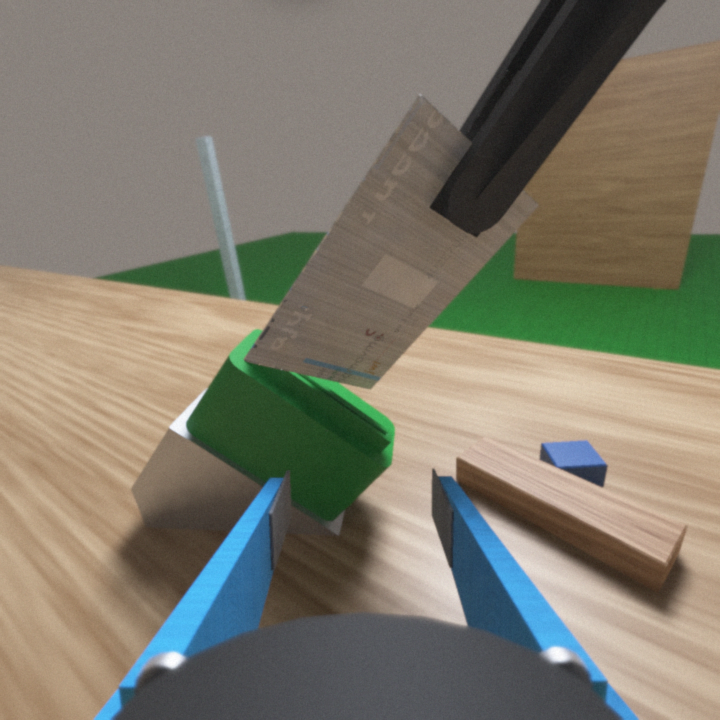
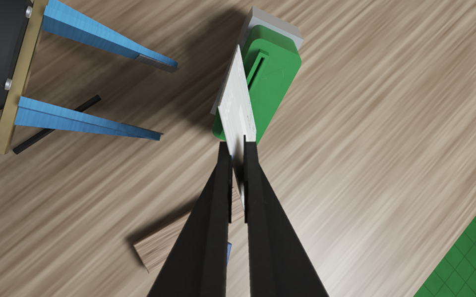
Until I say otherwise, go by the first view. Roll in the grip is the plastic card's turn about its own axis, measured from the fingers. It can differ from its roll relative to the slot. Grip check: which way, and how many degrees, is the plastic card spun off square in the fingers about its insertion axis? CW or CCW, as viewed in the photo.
CCW 12°

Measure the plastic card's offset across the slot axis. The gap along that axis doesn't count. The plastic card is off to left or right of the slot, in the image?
Left

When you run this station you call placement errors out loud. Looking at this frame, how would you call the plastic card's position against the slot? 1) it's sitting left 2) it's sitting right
1

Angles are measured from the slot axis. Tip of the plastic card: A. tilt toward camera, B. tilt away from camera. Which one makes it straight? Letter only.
A

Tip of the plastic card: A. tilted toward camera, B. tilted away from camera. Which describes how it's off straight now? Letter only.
B

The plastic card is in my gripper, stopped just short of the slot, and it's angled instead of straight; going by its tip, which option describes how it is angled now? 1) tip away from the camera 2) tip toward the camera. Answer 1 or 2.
1

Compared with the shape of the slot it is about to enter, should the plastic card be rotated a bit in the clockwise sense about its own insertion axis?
Yes
